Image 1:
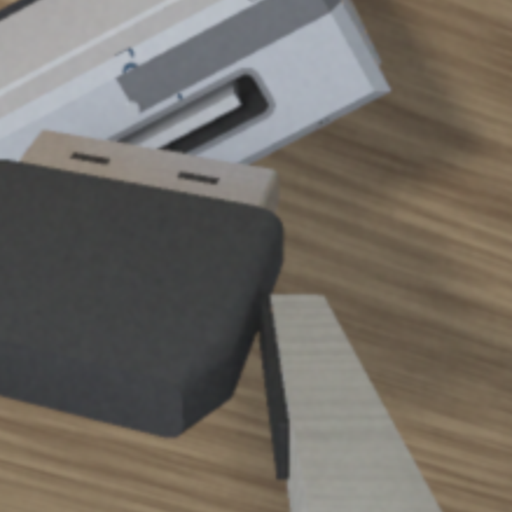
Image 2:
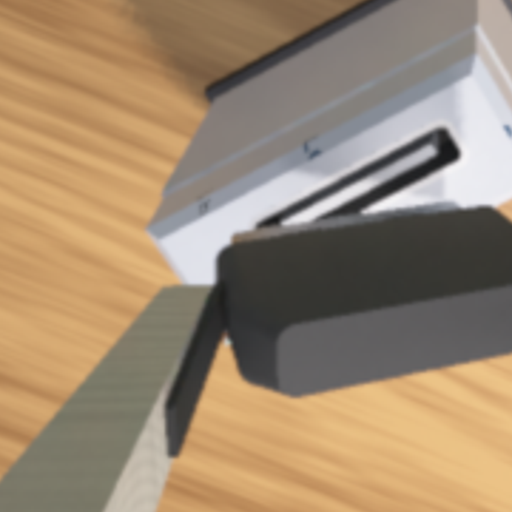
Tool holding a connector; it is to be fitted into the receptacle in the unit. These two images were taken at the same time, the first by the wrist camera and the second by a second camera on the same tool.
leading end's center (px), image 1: [156, 165]
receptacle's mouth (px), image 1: [154, 145]
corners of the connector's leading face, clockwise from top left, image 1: [39, 127], [279, 169], [279, 206], [43, 162]
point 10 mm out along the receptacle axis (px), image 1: [153, 181]
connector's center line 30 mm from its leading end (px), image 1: [54, 342]
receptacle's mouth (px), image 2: [357, 191]
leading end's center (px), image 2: [348, 234]
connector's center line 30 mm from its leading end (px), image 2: [411, 320]
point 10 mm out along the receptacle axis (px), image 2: [350, 227]
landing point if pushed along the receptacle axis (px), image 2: [355, 201]
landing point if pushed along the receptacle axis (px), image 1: [157, 134]

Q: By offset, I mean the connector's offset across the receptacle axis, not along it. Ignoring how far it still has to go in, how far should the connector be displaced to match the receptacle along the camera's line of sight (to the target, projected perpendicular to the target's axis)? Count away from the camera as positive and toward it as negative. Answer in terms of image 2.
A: -1.6 mm

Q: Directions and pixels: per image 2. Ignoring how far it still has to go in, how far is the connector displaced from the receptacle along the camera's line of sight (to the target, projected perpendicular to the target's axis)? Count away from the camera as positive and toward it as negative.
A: +1.6 mm

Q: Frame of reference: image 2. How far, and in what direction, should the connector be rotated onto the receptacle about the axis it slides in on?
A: 29 degrees counterclockwise

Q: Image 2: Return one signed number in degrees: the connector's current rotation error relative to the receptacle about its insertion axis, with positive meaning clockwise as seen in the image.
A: 29

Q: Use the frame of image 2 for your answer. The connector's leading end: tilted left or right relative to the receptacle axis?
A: left

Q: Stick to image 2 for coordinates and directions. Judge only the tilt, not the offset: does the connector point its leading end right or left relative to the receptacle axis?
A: left

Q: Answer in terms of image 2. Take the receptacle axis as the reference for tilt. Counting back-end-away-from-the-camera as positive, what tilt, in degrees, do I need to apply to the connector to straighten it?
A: 15 degrees

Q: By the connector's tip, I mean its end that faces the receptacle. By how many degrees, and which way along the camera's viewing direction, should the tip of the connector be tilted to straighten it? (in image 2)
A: 15° toward the camera

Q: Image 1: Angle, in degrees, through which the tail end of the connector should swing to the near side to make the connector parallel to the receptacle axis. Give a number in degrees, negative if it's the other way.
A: +12

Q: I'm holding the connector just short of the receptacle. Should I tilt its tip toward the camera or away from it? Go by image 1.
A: Away from the camera.
